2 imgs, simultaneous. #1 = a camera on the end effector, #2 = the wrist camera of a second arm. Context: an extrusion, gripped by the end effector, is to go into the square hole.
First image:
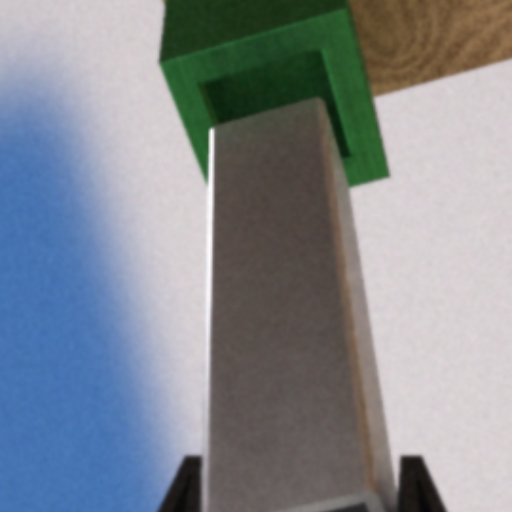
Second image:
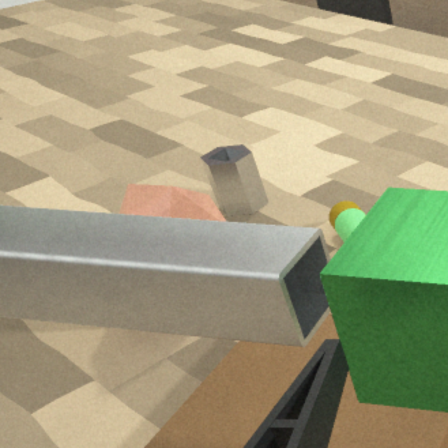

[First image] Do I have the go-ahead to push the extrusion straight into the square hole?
Yes. It's lined up and straight, so guide it straight in.
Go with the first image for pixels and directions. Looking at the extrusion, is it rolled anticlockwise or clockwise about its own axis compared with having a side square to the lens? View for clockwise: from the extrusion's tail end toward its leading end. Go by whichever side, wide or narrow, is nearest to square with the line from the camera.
anticlockwise
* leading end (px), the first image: [281, 162]
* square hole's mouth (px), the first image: [279, 123]
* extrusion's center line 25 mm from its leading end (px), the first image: [287, 243]
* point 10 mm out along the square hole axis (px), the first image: [281, 150]
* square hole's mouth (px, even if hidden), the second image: [372, 293]
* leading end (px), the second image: [312, 287]
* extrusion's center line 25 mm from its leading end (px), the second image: [210, 278]
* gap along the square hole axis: 14.2 mm
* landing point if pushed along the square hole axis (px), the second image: [371, 292]
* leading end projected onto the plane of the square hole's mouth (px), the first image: [279, 123]
